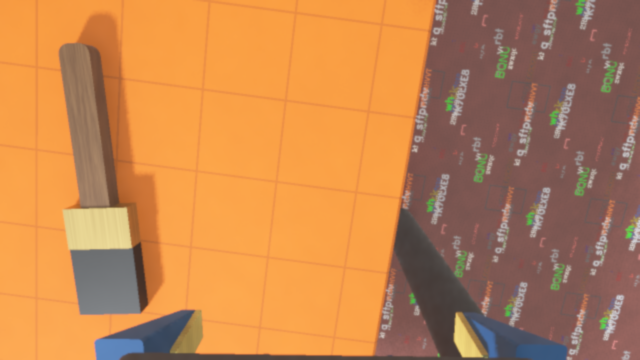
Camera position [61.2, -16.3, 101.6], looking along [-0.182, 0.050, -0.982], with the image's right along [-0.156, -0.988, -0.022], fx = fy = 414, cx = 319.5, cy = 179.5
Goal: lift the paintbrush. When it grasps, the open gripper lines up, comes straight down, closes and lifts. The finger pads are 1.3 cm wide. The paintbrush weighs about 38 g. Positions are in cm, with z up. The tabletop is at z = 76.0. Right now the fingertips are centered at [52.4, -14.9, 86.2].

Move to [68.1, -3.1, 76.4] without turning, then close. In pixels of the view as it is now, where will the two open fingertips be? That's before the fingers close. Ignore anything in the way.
[1, 19] and [174, 18]

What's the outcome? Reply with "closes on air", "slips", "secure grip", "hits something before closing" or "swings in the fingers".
closes on air
